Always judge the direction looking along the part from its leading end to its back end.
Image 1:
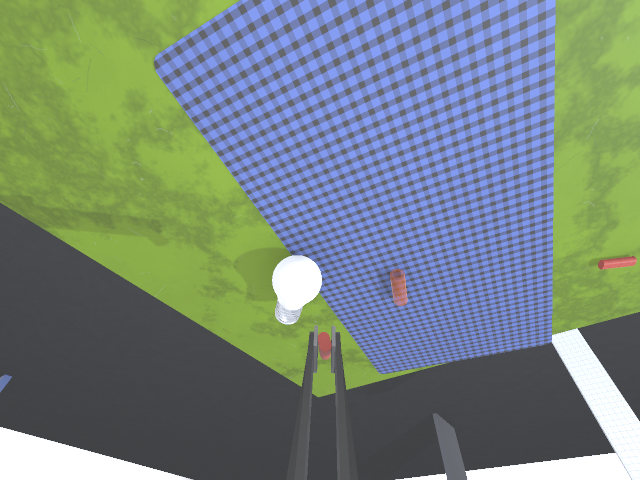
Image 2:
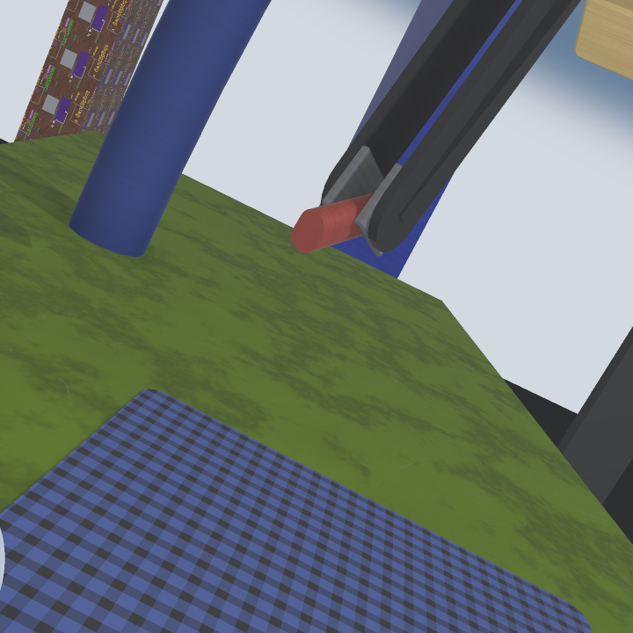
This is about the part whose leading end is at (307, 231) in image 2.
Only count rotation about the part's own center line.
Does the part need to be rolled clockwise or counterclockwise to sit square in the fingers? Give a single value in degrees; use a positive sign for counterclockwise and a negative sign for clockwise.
+15
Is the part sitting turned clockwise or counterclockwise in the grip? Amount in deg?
clockwise, 15°
